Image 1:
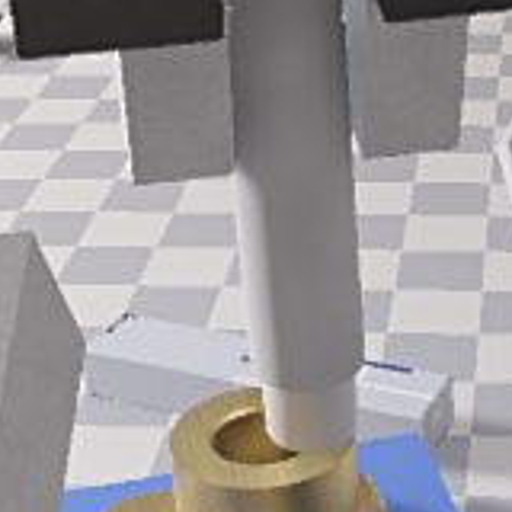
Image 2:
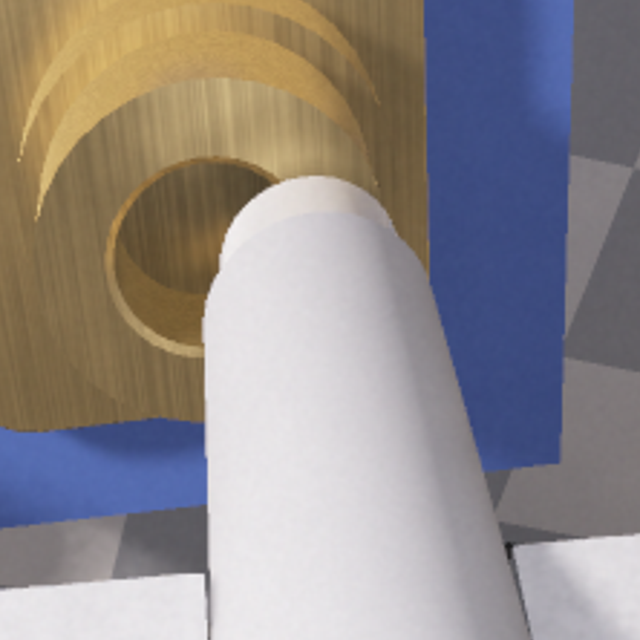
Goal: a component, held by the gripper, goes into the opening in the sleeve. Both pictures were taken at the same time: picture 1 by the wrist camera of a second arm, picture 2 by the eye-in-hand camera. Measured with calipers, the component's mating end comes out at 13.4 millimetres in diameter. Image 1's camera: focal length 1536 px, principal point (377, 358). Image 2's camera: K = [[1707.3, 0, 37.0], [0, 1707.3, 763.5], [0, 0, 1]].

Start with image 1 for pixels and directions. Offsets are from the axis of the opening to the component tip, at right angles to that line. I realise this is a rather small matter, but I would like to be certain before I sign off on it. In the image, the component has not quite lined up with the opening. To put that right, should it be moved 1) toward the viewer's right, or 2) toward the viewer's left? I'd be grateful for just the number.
2

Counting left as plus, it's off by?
-7 mm

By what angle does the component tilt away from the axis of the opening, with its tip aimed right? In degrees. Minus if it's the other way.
1

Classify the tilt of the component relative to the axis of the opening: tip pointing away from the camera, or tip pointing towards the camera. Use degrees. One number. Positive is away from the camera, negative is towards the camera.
1

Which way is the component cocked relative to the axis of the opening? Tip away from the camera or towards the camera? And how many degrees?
Away, 1 degree

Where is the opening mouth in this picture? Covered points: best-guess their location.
(262, 434)

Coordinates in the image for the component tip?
(314, 427)

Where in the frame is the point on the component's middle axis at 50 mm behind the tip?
(286, 100)

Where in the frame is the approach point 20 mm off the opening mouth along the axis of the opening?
(252, 311)

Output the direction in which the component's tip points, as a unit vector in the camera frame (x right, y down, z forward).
[0.05, 0.85, 0.52]

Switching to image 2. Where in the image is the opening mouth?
(209, 260)

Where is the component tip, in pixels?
(308, 261)

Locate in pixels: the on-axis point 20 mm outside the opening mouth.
(218, 375)

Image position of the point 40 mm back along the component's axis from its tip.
(349, 536)

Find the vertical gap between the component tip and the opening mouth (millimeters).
0 mm

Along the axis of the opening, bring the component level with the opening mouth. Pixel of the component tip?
(308, 259)

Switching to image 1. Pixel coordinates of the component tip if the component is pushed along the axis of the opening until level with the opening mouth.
(314, 429)

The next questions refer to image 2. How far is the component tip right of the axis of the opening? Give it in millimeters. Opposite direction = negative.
7
